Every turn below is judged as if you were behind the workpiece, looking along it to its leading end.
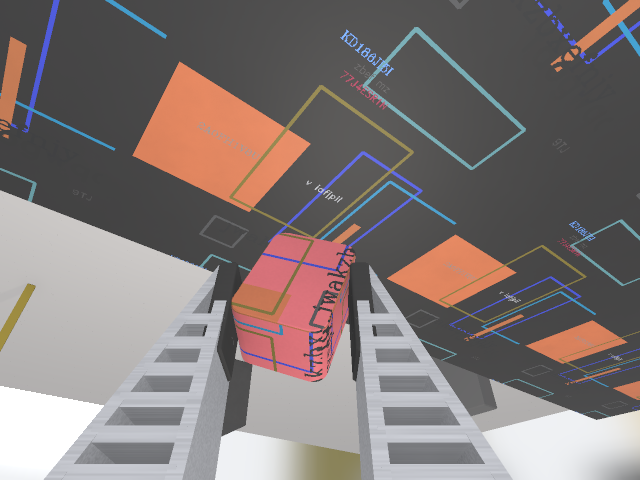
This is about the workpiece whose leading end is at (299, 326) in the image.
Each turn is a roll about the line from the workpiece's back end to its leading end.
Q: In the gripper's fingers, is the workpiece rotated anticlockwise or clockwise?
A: Clockwise
